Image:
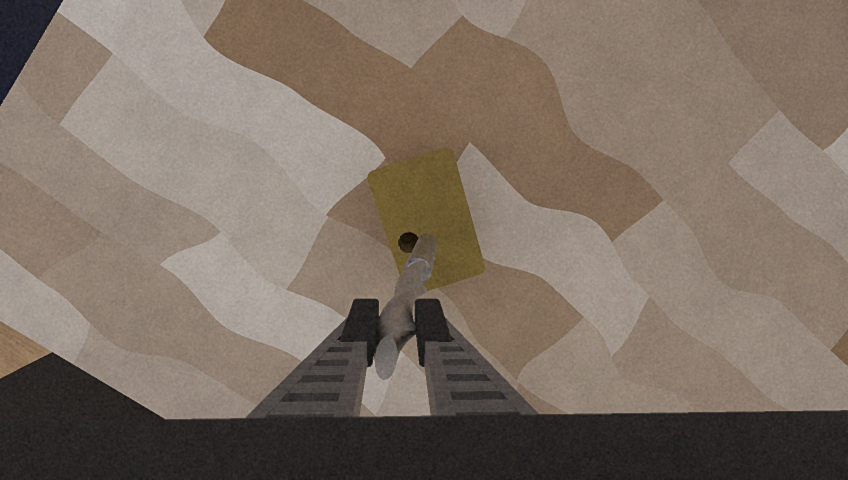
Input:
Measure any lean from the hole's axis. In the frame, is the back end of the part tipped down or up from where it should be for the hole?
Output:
down
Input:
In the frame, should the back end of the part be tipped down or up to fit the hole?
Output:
up
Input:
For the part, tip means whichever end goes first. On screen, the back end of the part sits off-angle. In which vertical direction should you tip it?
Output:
Up
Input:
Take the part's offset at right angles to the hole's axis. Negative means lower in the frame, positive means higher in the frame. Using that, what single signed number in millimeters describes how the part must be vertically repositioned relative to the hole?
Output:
-2 mm
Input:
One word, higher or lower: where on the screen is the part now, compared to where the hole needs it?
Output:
higher
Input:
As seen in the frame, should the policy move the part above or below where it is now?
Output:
Below
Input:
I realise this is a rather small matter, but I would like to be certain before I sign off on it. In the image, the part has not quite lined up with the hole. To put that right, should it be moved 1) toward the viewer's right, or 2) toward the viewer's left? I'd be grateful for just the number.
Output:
2
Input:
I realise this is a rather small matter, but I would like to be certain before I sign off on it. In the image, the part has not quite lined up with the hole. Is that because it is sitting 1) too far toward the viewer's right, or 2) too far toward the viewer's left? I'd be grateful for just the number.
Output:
1
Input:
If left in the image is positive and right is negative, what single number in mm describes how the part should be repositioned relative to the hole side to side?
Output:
+11 mm
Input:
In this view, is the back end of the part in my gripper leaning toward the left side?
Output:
Yes
